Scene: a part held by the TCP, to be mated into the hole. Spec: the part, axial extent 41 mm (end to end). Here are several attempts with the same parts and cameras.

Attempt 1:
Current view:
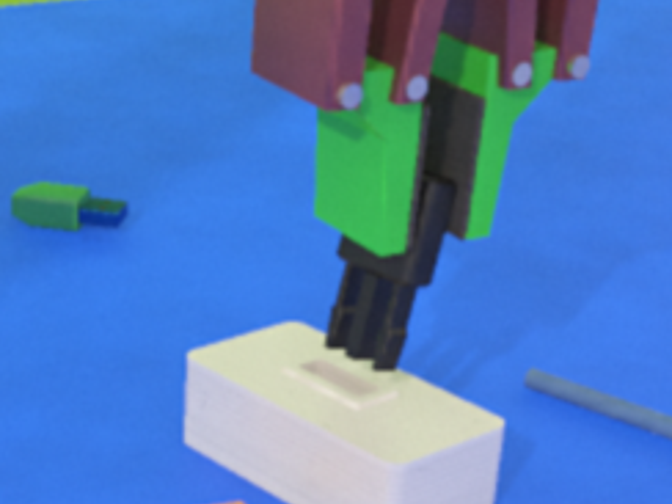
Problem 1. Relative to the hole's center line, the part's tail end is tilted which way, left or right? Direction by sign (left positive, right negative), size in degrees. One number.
-9.4

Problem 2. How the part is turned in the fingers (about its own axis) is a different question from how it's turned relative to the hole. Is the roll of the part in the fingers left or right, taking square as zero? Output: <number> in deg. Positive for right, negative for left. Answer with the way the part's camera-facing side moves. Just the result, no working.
+8.5

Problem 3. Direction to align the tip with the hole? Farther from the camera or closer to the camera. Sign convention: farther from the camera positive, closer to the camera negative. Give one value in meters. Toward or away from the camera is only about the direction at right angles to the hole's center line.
+0.0018

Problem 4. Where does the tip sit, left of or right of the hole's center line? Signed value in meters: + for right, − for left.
+0.0039

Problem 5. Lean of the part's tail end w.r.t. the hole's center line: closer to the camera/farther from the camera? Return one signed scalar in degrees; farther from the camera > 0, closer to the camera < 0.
+11.0

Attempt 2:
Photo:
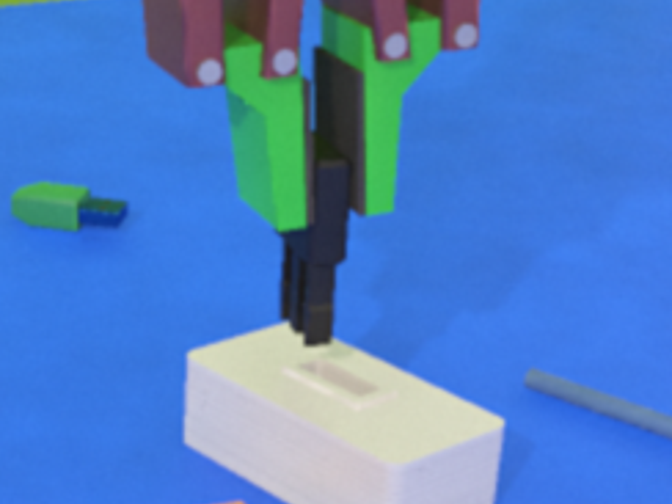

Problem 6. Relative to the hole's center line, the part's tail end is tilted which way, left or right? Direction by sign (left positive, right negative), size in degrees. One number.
+1.1

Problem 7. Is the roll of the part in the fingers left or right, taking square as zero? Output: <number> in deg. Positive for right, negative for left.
-0.1

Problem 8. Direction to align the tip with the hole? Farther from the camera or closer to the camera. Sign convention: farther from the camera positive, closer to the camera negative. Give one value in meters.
-0.0079

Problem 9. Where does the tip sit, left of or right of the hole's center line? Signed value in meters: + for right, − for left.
-0.0082

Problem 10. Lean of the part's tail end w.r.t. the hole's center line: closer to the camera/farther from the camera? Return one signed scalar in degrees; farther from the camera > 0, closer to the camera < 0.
-0.9

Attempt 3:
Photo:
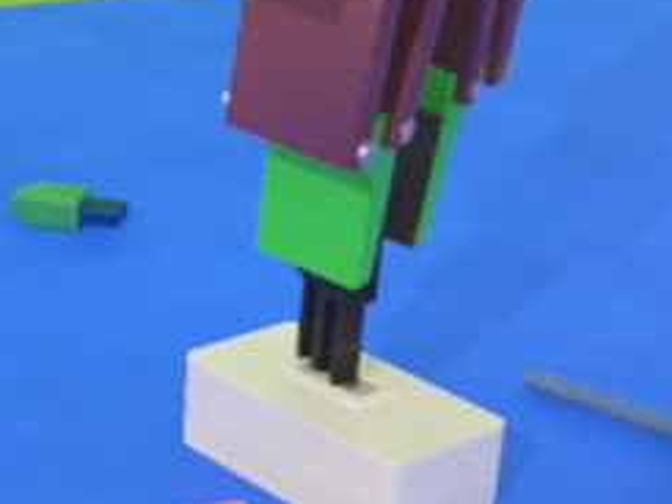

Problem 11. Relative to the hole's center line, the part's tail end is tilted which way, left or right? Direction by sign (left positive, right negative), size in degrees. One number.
-1.3

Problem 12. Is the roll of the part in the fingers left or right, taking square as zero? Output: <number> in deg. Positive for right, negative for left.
-31.2

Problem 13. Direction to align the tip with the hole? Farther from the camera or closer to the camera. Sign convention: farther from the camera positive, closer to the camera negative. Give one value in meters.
-0.0029

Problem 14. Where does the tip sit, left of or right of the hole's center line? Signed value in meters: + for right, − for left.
-0.0031

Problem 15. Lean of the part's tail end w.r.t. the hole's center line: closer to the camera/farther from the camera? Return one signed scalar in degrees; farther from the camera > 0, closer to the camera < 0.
-1.1

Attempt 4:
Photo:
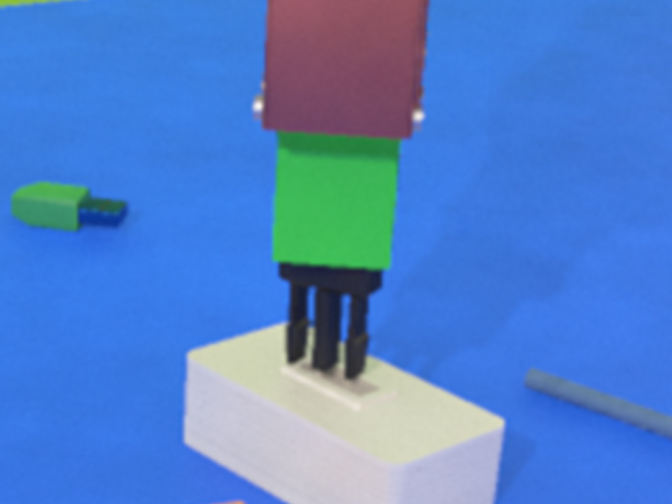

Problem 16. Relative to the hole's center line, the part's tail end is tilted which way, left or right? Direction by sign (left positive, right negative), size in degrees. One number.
+1.6

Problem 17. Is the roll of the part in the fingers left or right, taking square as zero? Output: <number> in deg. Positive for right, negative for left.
-26.3

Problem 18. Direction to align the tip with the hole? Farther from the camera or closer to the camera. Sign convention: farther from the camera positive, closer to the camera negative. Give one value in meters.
-0.0036

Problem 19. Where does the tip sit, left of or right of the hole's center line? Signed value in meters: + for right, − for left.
-0.0032

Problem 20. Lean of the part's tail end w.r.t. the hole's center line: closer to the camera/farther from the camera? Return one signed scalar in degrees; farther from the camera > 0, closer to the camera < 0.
+0.8

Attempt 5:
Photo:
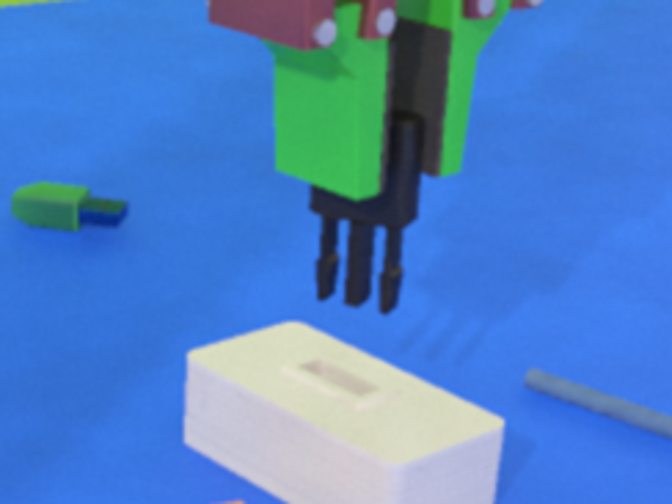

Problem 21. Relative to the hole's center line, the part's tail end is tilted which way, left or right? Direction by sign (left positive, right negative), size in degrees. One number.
+1.2

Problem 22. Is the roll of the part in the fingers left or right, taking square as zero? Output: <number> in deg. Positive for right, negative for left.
+21.3

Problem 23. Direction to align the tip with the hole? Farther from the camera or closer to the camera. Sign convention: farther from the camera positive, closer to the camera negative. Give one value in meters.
-0.0045

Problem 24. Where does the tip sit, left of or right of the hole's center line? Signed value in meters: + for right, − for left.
+0.0024

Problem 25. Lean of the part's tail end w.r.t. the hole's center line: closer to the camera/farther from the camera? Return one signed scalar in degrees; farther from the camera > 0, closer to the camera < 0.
+0.5

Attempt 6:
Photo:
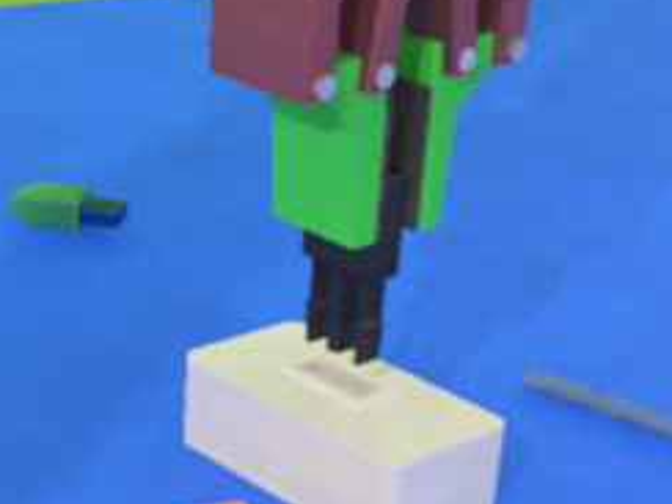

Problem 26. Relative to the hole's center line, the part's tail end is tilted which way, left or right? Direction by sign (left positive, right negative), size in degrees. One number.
0.0

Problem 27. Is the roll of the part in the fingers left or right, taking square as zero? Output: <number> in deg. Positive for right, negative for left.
0.0

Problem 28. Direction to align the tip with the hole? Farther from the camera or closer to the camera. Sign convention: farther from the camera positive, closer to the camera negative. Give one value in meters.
0.0000

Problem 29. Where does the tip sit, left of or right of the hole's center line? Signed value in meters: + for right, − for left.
0.0000

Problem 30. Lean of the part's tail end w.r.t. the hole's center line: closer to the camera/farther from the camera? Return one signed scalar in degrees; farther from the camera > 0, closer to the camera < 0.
0.0
